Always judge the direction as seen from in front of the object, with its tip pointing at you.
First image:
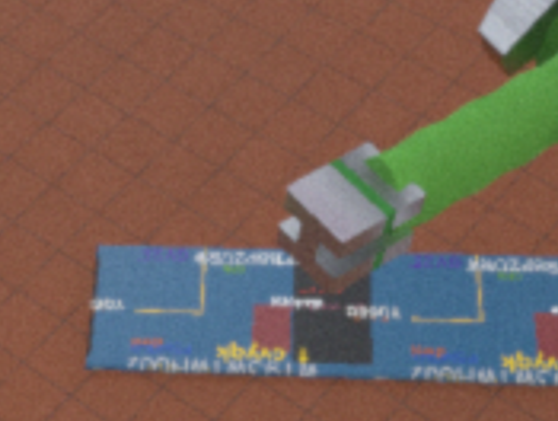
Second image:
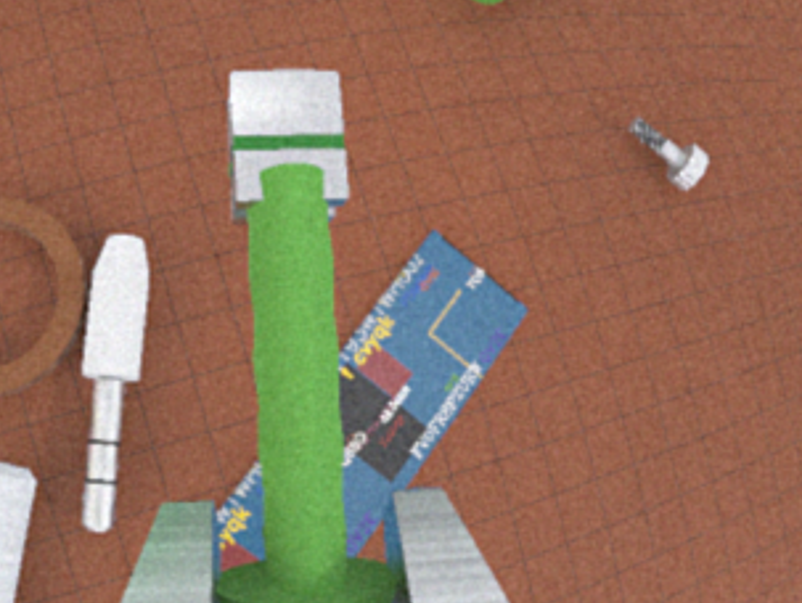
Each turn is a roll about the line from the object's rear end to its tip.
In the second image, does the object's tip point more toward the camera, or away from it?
Away
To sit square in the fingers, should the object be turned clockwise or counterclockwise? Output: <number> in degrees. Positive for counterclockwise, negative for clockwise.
-5
